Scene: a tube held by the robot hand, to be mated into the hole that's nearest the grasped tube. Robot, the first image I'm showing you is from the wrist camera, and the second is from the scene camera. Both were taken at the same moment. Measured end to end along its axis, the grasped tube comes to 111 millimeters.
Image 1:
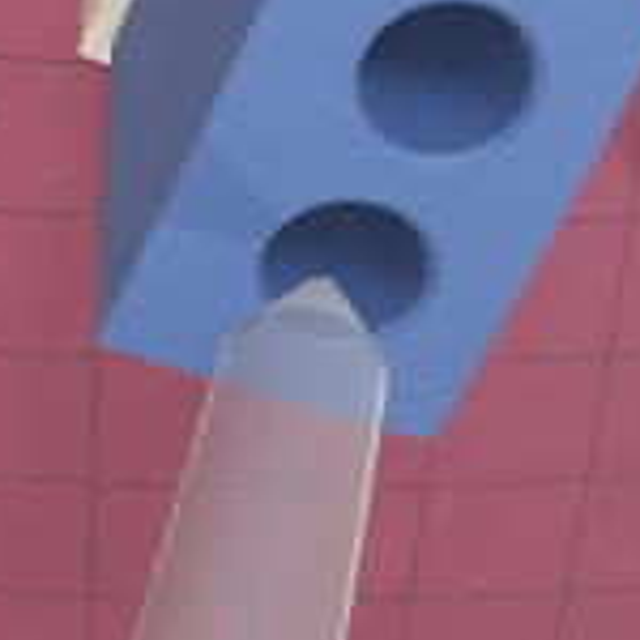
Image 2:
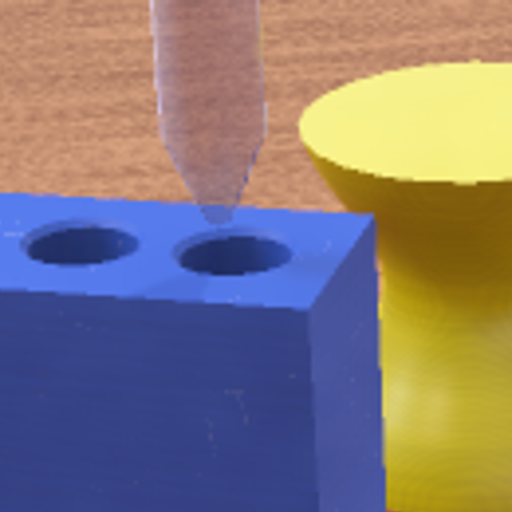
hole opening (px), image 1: [344, 277]
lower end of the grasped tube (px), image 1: [320, 292]
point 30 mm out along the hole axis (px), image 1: [372, 460]
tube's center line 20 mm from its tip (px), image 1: [293, 413]
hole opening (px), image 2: [235, 251]
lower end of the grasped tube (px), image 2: [218, 218]
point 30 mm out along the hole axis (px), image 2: [221, 45]
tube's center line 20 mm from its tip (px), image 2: [210, 91]
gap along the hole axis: 6.2 mm
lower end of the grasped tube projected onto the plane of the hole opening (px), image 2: [221, 259]
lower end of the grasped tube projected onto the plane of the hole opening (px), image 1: [315, 258]

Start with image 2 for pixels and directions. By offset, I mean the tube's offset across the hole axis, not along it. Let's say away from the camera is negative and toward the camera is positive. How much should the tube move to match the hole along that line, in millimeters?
-3.1 mm

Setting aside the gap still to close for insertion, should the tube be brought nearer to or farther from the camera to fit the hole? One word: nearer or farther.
farther

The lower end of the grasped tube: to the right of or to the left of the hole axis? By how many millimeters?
2.2 mm left

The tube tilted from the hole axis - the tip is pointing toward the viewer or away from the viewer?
away

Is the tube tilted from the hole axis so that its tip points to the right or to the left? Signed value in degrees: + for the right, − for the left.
-0.4
